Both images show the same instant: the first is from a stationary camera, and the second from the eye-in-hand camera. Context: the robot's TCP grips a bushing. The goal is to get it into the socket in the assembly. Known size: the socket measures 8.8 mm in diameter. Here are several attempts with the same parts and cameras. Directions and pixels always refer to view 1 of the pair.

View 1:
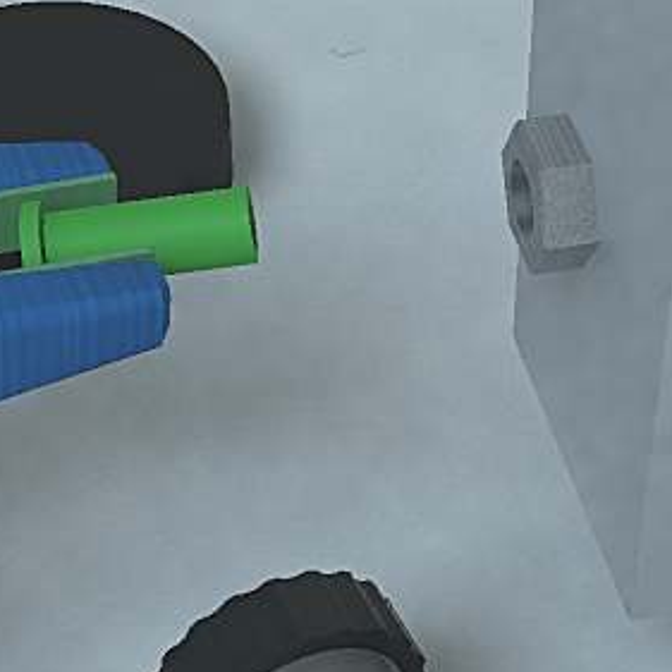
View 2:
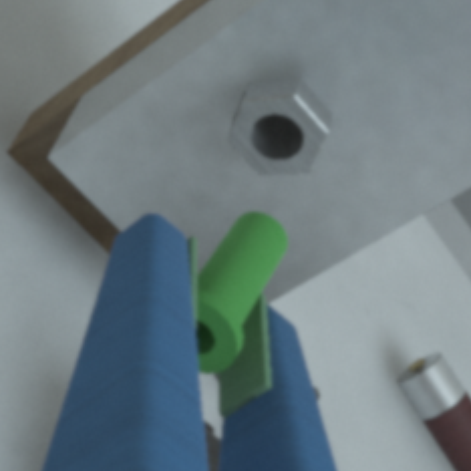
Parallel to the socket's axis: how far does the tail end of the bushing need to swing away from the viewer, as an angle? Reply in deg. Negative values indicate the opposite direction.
-12
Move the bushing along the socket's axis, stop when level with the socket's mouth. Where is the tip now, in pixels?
(522, 183)
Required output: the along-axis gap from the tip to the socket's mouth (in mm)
29.7

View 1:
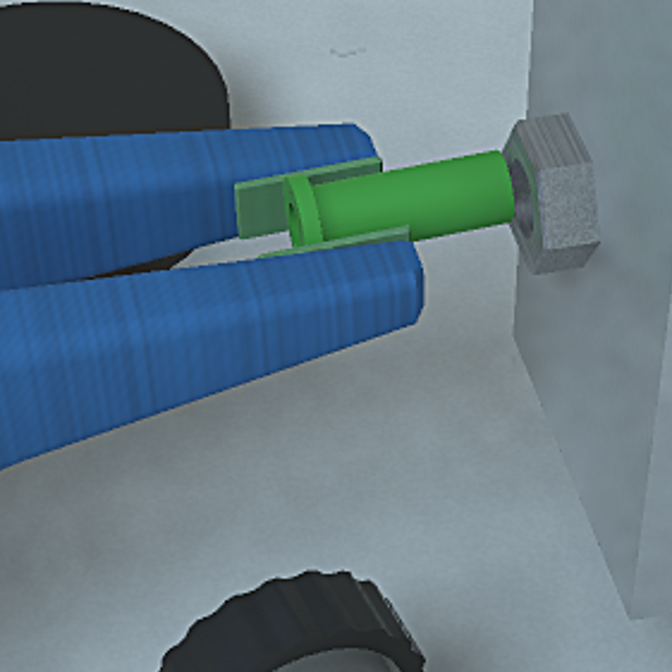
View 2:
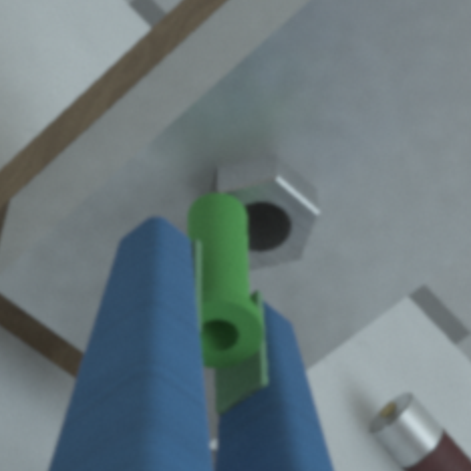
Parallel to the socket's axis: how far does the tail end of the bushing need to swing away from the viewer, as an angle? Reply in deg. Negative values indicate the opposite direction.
0
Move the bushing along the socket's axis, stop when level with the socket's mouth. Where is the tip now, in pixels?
(505, 185)
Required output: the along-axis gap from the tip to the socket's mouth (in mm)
0.3

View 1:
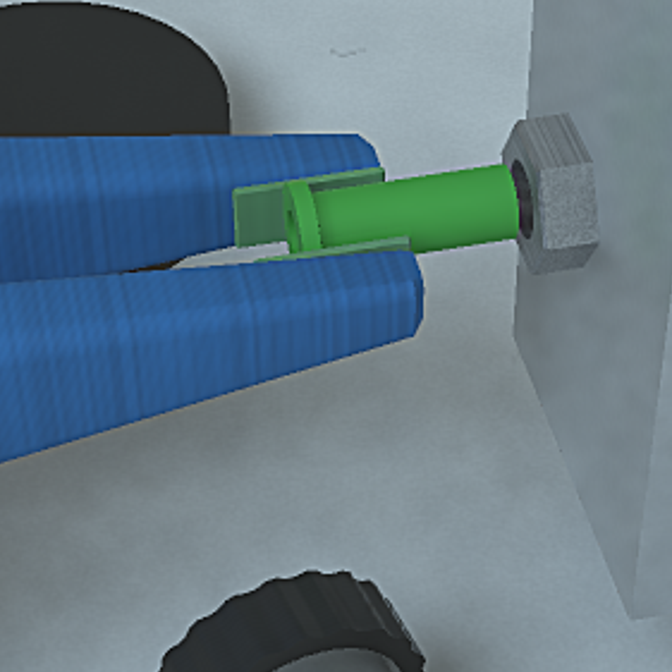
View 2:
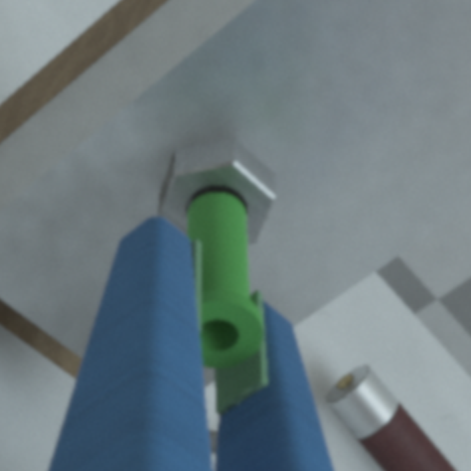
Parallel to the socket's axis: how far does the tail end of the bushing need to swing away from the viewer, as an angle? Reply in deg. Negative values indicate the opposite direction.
0
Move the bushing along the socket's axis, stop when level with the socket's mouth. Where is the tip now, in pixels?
(521, 199)
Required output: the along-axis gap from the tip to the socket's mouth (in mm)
1.5

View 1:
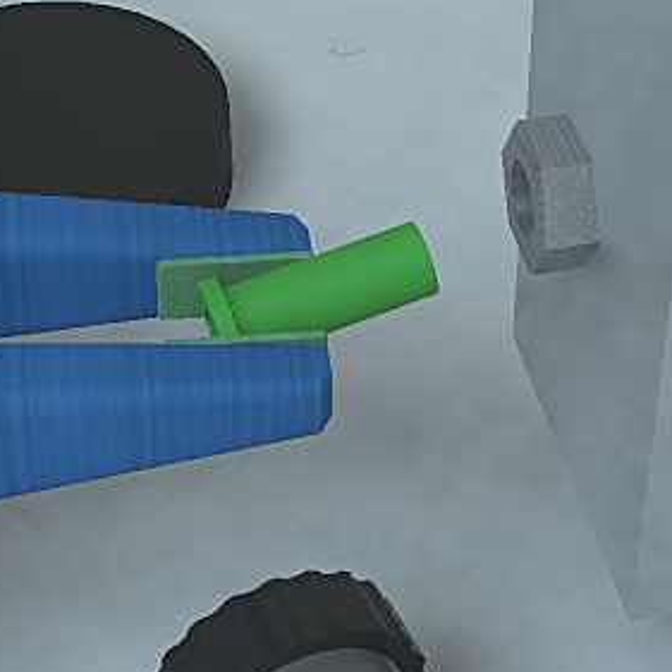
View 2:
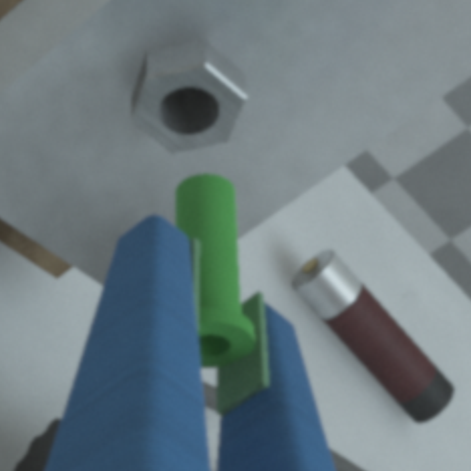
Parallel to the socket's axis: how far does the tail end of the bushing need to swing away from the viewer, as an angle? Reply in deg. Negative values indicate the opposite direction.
0
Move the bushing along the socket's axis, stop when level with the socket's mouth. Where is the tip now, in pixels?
(533, 240)
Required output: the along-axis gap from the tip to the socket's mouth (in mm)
12.1
